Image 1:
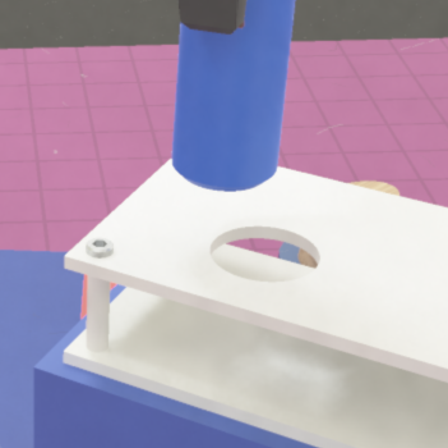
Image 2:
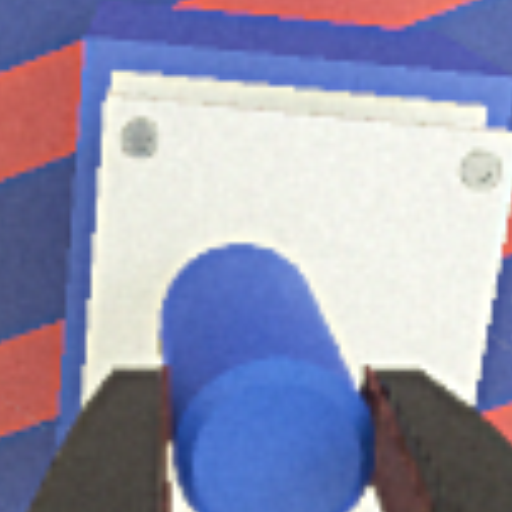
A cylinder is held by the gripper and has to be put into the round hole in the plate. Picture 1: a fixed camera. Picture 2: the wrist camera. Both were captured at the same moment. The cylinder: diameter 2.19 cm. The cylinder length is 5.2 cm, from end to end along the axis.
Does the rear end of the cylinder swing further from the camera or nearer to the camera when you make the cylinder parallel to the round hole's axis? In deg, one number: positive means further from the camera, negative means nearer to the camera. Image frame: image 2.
0
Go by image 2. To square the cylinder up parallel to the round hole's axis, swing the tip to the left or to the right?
Right
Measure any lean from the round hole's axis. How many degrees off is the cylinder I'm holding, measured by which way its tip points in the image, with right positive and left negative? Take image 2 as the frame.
-2°
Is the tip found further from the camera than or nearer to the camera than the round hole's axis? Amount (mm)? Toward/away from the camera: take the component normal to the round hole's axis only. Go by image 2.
10 mm nearer
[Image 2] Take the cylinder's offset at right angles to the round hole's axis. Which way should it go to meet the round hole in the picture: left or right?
Left
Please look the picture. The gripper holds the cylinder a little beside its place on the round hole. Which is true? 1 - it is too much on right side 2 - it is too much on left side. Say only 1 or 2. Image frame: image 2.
1
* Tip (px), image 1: (223,172)
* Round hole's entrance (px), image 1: (264,253)
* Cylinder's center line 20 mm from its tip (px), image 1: (231,83)
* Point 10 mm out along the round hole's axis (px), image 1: (268,211)
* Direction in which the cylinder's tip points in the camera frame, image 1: [0.00, 0.87, 0.49]
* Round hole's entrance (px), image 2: (231,346)
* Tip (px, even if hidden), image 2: (237,315)
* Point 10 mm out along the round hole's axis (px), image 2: (234,368)
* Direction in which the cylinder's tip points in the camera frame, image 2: [-0.03, -0.36, 0.93]
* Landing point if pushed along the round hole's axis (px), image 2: (231,282)
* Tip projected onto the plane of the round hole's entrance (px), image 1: (218,243)
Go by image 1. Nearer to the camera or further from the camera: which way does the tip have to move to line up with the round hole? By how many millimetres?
3 mm nearer
